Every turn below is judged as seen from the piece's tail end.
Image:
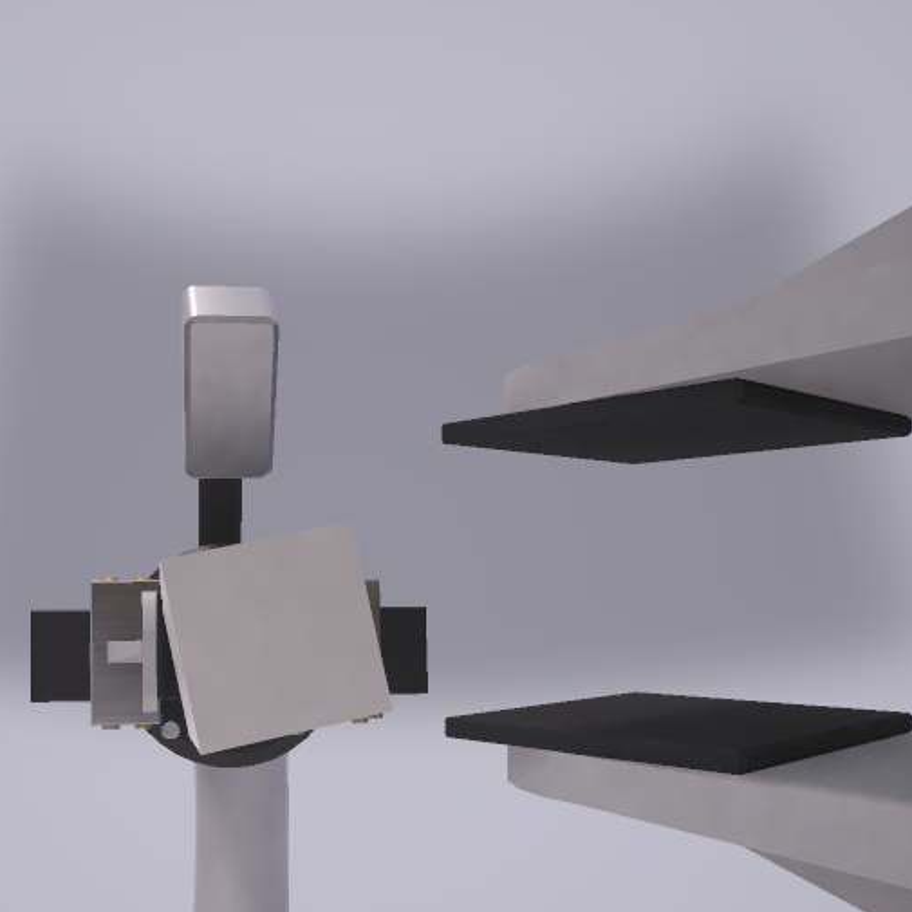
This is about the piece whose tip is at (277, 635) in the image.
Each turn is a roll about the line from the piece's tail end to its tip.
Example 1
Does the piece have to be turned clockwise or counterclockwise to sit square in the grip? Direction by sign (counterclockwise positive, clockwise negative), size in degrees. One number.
11

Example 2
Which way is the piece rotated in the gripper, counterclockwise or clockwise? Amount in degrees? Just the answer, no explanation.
Clockwise, 11 degrees
